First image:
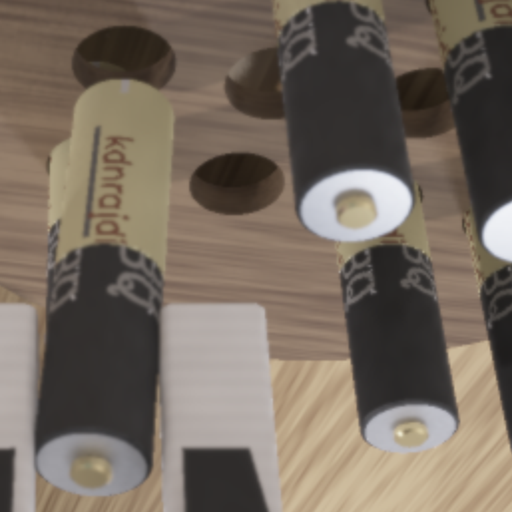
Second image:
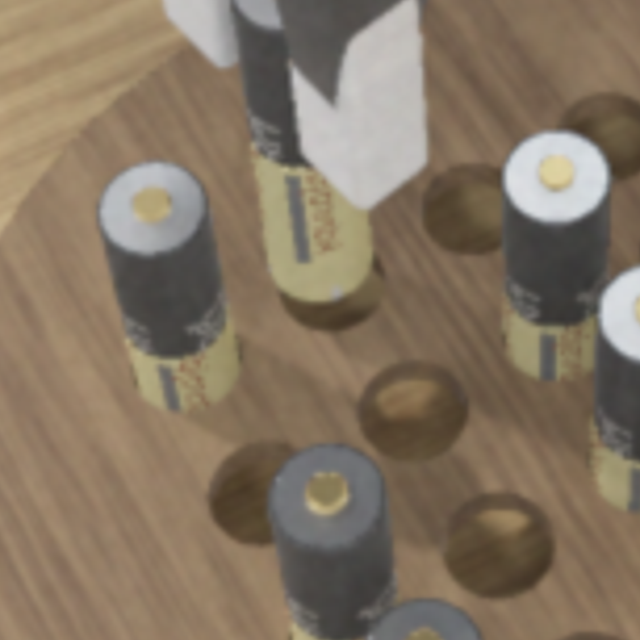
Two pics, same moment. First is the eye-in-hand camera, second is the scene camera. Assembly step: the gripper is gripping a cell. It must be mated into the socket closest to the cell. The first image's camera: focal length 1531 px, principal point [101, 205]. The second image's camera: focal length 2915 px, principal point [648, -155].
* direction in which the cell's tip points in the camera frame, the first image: [0.07, -0.73, 0.68]
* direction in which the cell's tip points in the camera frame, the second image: [-0.01, 0.67, 0.74]
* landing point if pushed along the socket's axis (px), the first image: [123, 70]
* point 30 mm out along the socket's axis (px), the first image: [127, 286]
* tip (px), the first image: [124, 113]

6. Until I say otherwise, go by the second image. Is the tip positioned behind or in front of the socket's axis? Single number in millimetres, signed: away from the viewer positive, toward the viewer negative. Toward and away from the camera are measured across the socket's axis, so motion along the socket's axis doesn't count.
-1

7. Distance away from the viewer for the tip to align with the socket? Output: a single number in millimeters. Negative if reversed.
1
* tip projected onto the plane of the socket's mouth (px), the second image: [324, 289]
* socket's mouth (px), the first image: [123, 63]
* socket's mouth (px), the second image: [332, 283]
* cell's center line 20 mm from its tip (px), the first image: [111, 256]
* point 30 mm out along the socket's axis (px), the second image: [313, 134]
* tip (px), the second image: [320, 259]
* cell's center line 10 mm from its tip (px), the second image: [313, 203]

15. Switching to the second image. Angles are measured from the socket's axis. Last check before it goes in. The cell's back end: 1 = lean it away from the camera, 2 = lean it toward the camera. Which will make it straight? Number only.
2
